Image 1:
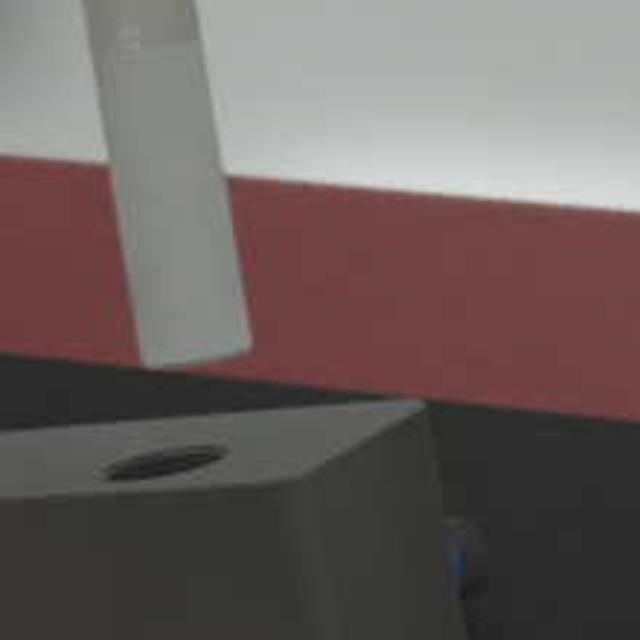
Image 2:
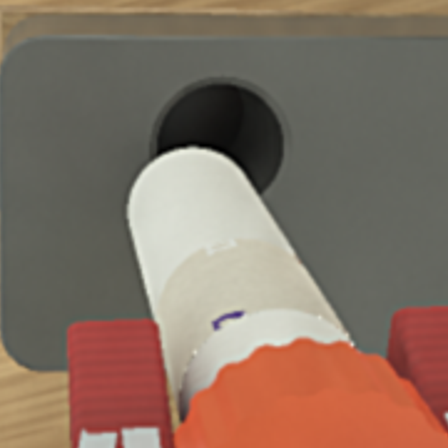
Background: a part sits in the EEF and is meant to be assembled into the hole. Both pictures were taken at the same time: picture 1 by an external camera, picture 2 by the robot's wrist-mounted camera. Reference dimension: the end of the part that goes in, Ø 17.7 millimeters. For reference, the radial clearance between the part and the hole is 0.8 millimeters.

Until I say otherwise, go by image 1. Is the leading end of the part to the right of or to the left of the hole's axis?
Right
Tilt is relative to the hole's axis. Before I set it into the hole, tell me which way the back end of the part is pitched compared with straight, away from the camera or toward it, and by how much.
Away from the camera by 3°
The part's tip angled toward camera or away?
toward
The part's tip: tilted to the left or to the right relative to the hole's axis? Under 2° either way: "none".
none
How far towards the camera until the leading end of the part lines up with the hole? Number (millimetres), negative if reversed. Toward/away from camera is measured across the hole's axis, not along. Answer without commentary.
+2.1
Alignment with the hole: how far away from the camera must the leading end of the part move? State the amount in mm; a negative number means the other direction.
-2.1
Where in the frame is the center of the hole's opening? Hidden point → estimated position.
(163, 463)
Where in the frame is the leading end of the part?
(197, 360)
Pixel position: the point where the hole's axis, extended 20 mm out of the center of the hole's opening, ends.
(139, 340)
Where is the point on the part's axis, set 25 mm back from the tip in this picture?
(172, 204)
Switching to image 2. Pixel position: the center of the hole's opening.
(221, 148)
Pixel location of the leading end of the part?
(190, 208)
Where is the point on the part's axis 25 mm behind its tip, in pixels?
(211, 256)
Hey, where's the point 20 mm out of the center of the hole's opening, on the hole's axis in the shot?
(239, 170)
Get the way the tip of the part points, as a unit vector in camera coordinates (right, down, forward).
[-0.08, -0.22, 0.97]
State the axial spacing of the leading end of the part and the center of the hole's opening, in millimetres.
14.8 mm
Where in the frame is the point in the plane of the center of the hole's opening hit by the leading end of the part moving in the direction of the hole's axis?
(180, 190)
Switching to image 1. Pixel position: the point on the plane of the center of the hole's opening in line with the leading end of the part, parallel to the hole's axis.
(215, 450)
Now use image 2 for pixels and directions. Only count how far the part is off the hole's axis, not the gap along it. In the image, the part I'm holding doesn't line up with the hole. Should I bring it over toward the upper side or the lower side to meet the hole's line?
upper
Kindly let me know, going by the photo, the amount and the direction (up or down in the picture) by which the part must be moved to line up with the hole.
Up, 6.3 mm
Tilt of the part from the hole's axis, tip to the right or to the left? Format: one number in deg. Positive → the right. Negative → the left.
0
